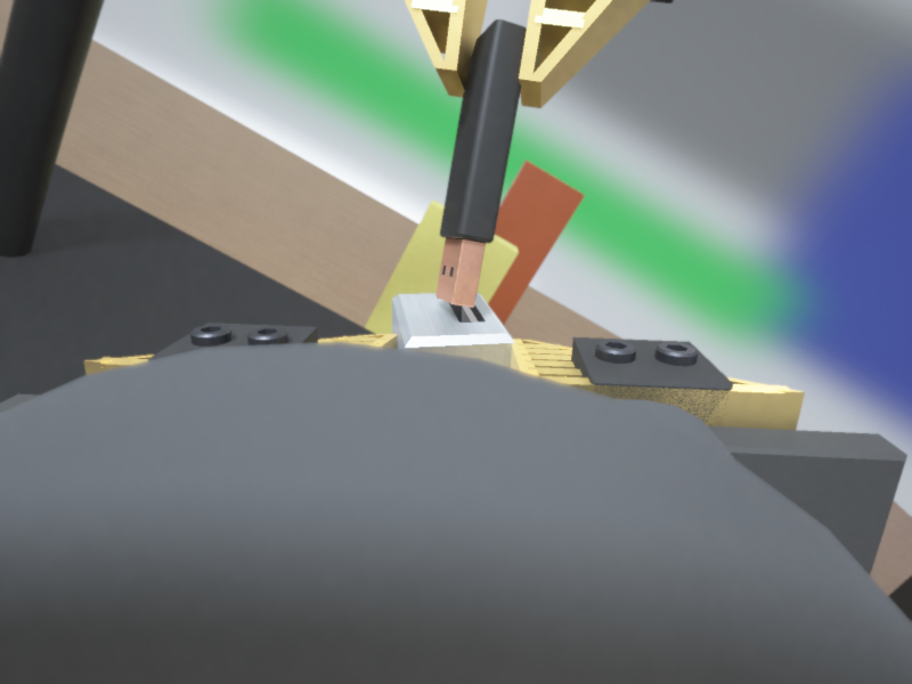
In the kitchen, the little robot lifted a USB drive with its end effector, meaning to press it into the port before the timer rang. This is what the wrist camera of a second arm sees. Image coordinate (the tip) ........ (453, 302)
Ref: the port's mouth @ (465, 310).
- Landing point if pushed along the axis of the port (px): (453, 314)
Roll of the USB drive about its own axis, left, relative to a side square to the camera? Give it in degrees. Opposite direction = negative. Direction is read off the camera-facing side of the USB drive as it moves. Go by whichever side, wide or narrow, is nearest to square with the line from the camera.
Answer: -17
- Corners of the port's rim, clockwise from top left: (447, 300), (471, 299), (486, 321), (459, 322)
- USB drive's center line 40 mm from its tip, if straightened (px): (462, 72)
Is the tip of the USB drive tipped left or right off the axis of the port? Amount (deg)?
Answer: Left, 8°
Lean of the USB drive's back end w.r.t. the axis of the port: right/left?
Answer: Right
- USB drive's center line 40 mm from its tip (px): (491, 86)
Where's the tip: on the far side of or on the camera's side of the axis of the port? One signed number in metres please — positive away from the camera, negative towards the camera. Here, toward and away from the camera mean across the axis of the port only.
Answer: -0.0025
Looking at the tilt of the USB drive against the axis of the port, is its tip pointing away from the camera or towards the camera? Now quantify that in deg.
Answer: Towards, 16°
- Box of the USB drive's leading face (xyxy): [434, 297, 474, 307]
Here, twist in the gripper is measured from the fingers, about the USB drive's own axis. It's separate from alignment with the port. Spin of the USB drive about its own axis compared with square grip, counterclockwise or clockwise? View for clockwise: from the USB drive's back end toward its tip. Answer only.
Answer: Counterclockwise
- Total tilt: 17°
